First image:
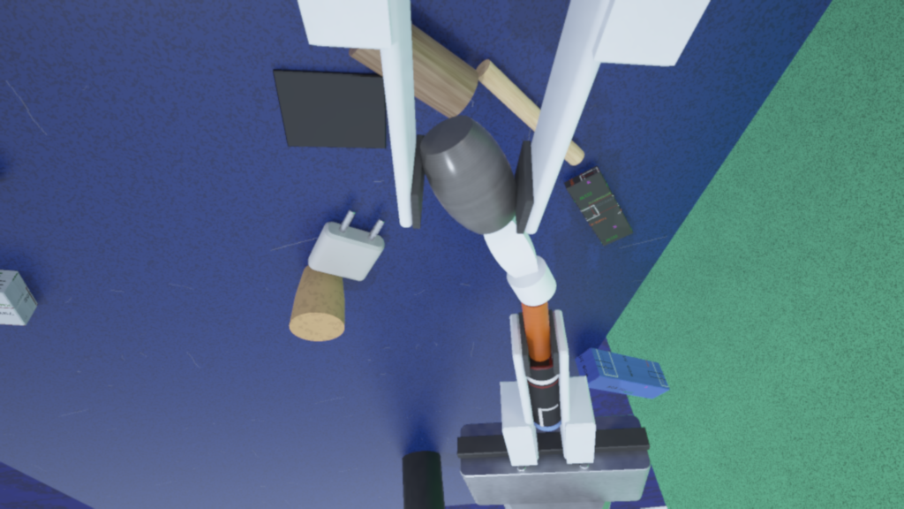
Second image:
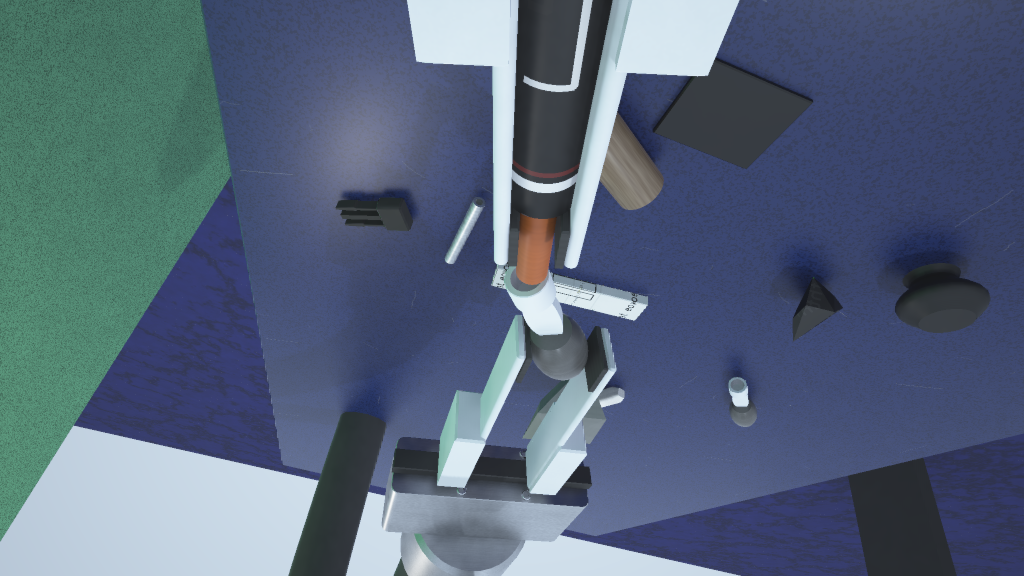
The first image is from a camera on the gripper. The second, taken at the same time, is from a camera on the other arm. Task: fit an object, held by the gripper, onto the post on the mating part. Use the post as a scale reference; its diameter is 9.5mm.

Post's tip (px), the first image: [533, 297]
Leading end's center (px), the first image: [536, 289]
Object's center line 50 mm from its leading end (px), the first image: [478, 190]
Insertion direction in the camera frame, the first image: [0.19, 0.68, 0.71]
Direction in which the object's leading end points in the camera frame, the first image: [0.45, 0.62, 0.64]
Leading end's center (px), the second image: [526, 276]
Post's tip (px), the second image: [531, 270]
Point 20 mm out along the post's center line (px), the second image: [528, 301]
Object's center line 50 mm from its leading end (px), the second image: [556, 341]
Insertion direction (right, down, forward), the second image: [0.03, -0.48, -0.88]
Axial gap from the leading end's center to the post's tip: 4.1 mm
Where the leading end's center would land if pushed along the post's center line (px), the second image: [527, 269]
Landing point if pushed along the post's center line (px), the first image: [537, 296]

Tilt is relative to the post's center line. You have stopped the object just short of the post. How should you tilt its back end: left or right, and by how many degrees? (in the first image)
Right, 16°

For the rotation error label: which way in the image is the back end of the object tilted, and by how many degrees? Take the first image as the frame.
Left, 16°

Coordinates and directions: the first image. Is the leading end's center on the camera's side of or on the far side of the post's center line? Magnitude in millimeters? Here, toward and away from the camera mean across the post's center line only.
Far side, 0.3 mm
